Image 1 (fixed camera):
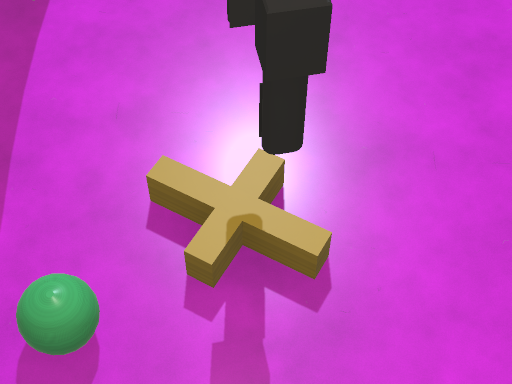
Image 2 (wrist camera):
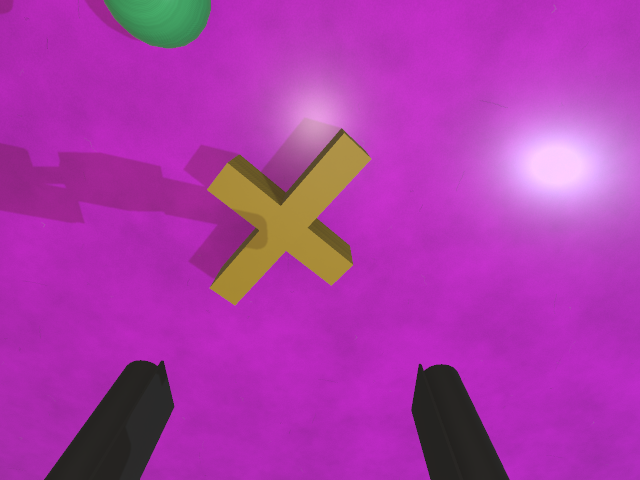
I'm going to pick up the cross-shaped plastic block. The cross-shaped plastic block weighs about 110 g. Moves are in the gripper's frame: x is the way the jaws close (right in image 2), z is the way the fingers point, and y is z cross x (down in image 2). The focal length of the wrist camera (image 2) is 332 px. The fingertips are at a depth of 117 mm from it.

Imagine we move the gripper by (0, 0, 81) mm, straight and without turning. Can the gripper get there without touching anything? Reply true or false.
true

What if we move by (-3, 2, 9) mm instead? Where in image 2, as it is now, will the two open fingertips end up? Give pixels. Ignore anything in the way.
(172, 369) and (400, 372)

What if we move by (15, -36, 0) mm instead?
(197, 298) and (477, 302)

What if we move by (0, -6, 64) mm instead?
(219, 278) and (385, 279)

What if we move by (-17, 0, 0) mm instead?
(120, 383) and (365, 386)

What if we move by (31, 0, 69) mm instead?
(281, 283) and (440, 285)

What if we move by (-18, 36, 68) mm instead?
(198, 335) and (346, 337)
